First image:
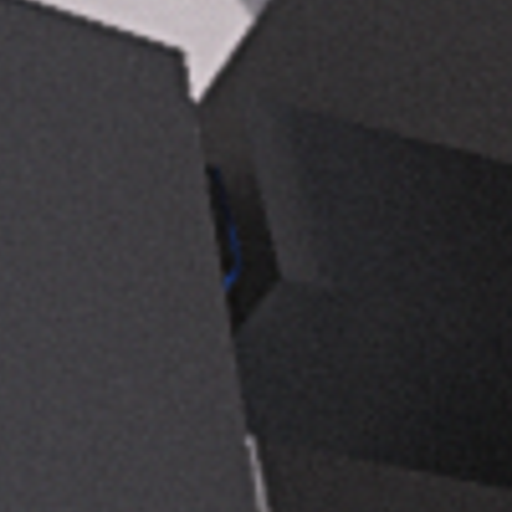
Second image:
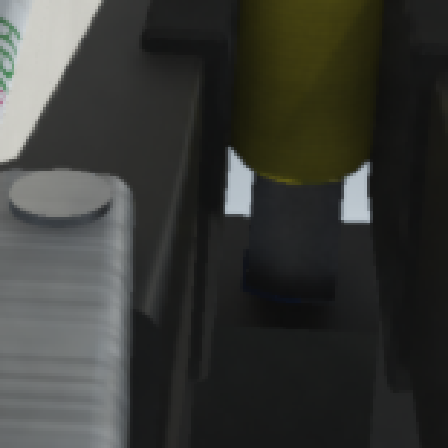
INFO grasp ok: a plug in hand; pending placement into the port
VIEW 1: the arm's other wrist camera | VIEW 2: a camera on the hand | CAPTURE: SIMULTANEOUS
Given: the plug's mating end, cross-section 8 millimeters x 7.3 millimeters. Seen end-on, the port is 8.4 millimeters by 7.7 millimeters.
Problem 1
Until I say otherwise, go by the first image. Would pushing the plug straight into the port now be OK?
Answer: Yes. It's lined up and straight, so guide it straight in.
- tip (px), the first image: (200, 251)
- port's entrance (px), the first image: (201, 253)
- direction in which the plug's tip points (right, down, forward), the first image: [0.91, 0.25, 0.32]
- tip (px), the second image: (290, 270)
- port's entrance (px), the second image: (288, 272)
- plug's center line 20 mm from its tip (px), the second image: (307, 48)
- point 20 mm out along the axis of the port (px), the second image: (303, 50)
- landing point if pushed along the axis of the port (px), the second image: (289, 272)
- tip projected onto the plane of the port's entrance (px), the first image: (202, 252)
